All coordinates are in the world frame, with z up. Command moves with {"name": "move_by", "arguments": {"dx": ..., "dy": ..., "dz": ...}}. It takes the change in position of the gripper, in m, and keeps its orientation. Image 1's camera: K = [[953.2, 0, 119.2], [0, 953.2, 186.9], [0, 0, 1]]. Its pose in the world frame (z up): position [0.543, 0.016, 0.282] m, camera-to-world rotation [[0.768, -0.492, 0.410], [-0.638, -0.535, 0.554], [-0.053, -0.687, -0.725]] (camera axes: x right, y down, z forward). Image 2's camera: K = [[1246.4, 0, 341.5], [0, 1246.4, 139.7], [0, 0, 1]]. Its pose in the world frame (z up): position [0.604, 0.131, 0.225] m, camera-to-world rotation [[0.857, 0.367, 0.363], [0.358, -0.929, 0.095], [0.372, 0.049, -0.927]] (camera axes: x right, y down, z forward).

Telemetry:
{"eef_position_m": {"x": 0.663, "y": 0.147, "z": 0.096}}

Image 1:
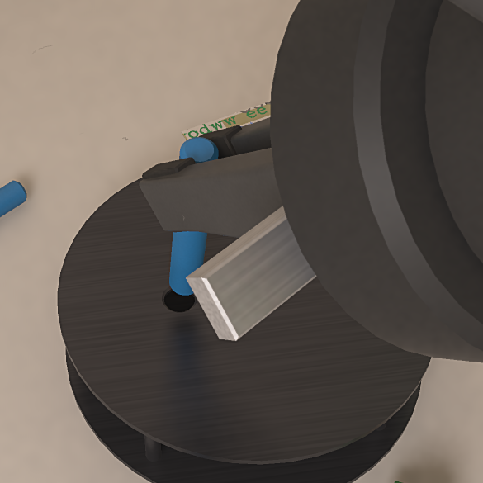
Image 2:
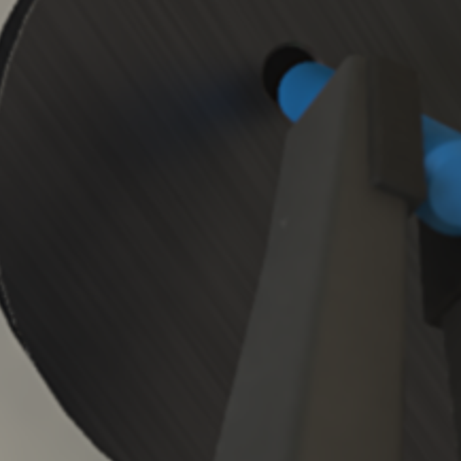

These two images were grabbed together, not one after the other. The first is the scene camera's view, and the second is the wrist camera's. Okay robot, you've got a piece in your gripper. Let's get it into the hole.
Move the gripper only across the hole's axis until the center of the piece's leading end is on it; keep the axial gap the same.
{"name": "move_by", "arguments": {"dx": 0.000, "dy": 0.003, "dz": 0.000}}
